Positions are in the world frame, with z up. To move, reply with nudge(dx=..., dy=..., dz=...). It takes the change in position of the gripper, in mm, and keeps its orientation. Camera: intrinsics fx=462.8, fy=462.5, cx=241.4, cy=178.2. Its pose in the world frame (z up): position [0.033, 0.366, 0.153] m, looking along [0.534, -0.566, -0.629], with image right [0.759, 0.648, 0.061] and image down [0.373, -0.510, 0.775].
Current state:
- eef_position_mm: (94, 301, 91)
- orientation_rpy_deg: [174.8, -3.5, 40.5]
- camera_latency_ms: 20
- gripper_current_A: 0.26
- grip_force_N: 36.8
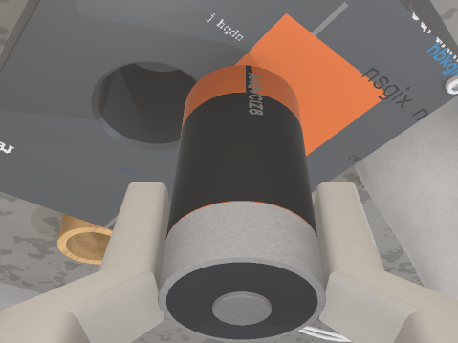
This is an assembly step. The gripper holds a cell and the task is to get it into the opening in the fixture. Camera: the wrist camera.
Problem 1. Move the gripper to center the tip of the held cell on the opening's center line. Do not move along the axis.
nudge(dx=-17, dy=-22, dz=0)
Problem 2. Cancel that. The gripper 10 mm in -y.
nudge(dx=0, dy=-10, dz=0)
